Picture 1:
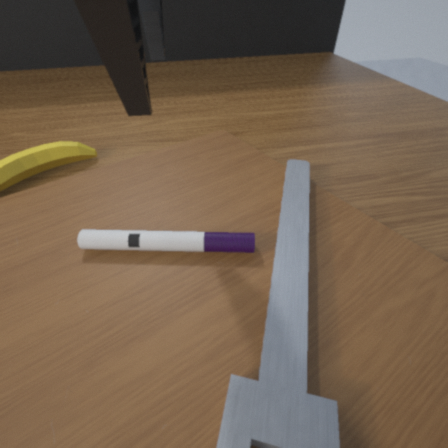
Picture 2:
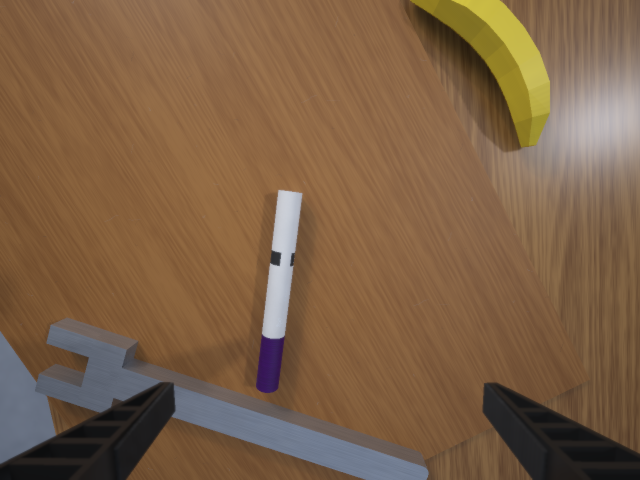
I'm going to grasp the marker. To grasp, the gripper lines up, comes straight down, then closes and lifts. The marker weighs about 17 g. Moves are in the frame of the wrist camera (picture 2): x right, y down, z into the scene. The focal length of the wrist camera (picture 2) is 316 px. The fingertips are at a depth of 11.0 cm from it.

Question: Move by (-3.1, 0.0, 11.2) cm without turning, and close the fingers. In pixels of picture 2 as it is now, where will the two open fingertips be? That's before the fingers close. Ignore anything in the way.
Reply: (204, 317) and (355, 317)

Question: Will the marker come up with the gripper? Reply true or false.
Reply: true
